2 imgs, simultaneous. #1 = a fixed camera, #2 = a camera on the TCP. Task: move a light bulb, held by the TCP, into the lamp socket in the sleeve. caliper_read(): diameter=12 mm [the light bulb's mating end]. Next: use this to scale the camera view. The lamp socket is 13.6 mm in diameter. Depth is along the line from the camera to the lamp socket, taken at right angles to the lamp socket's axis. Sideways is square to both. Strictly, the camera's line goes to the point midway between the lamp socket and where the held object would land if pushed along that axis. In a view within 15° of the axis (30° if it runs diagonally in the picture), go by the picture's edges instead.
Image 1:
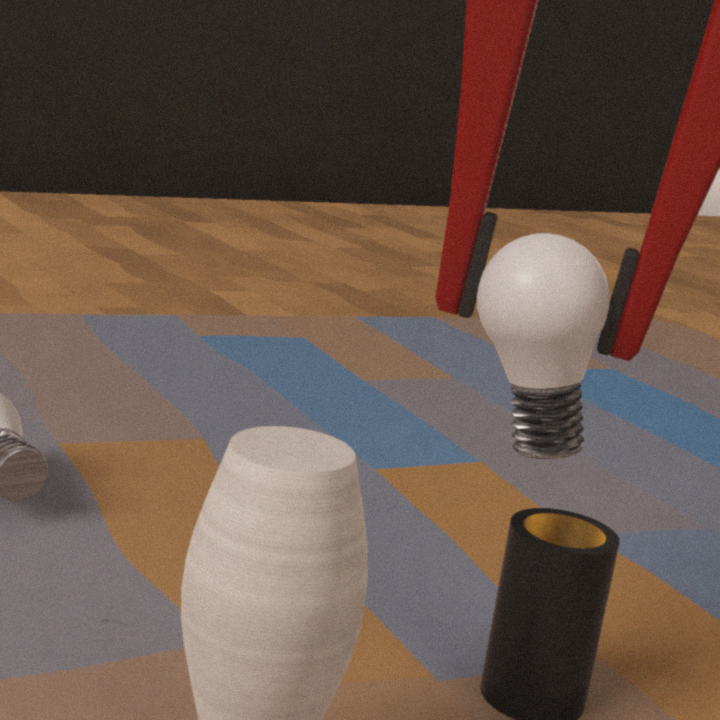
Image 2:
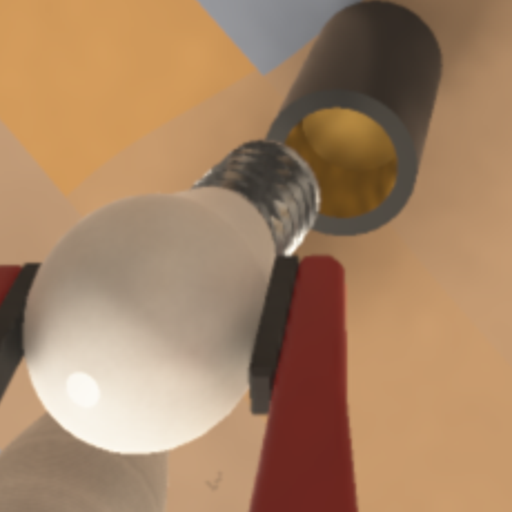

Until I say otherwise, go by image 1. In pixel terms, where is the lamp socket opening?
(564, 530)

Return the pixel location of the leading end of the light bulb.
(548, 449)

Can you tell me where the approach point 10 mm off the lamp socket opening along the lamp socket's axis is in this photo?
(575, 474)

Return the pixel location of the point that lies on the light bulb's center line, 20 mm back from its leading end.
(544, 331)

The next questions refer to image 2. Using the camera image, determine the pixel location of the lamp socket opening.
(339, 163)

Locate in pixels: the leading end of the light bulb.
(271, 189)

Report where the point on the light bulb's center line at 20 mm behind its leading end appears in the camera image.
(178, 287)

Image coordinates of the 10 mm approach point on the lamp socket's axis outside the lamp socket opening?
(323, 205)

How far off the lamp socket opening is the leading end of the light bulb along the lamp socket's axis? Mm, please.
12 mm

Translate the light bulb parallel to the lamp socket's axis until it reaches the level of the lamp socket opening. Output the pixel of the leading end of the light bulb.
(294, 139)

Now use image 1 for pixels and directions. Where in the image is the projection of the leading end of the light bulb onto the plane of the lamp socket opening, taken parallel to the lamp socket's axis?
(535, 517)

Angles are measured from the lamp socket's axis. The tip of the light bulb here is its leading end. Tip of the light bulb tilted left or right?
Right

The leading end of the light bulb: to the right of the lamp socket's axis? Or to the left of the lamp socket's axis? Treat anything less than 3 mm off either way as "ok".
left

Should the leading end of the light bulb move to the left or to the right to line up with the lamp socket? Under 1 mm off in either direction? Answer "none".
right

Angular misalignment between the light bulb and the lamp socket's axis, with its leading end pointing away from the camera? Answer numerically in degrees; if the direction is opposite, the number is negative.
0

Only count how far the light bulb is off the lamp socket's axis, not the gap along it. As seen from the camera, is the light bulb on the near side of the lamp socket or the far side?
far

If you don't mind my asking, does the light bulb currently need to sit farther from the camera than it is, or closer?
closer
